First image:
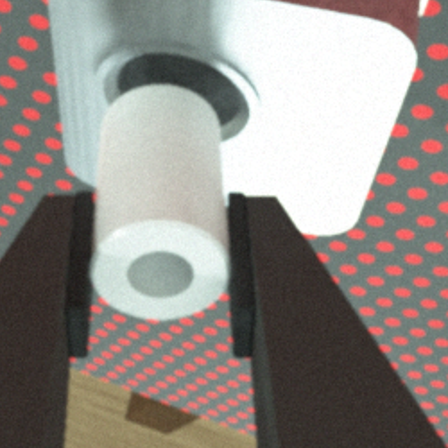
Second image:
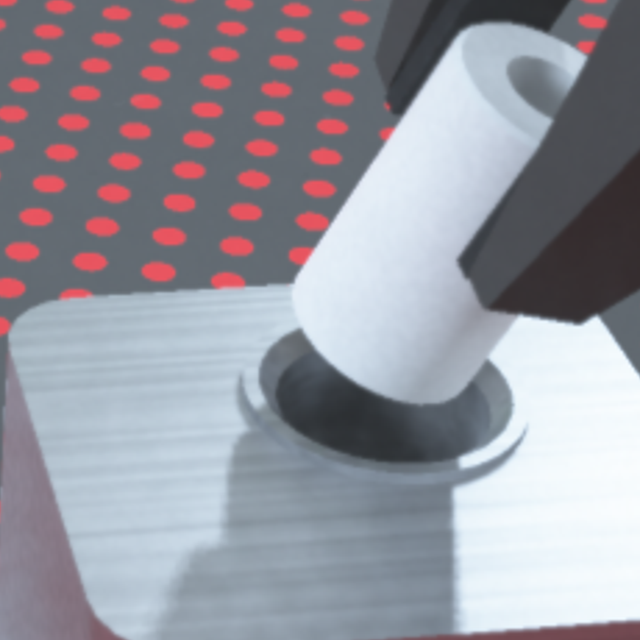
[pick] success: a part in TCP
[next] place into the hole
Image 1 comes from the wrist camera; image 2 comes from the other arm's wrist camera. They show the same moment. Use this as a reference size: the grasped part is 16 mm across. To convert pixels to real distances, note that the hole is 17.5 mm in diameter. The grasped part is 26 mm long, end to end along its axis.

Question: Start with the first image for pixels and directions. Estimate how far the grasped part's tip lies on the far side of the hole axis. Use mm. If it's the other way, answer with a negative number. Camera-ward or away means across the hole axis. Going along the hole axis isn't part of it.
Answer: 1

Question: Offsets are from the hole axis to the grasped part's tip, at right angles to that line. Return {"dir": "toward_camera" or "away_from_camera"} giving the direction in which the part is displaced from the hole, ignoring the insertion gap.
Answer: {"dir": "away_from_camera"}

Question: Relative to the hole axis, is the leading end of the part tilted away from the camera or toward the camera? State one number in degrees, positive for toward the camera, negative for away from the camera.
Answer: -20

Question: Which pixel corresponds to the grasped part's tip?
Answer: [160, 133]

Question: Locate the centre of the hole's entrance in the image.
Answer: [176, 102]

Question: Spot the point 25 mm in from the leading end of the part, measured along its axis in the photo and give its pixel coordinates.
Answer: [160, 267]

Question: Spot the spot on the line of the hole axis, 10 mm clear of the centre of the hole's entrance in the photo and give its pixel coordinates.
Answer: [159, 162]

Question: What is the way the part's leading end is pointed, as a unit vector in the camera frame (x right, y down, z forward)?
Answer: [0.00, -0.62, 0.78]

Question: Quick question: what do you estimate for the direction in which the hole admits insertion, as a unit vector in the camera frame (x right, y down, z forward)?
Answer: [0.22, -0.81, 0.54]

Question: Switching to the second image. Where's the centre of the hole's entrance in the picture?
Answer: [385, 387]

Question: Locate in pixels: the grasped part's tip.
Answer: [381, 329]

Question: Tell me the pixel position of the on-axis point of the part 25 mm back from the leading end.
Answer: [544, 102]

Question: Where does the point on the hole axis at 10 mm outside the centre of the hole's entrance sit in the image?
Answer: [401, 284]

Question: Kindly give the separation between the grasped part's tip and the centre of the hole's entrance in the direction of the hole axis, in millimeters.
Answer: 5 mm

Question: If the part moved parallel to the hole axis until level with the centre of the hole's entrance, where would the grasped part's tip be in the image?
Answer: [373, 380]

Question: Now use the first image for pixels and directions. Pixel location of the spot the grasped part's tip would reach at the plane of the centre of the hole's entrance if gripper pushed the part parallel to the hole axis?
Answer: [168, 103]

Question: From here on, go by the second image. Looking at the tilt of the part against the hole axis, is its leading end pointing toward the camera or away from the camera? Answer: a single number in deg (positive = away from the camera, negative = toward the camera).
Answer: 4

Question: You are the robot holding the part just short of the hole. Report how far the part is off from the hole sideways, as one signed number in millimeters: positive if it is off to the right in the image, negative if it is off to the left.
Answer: -1 mm

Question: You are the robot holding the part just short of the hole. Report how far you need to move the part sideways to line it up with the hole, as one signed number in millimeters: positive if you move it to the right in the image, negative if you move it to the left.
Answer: +1 mm
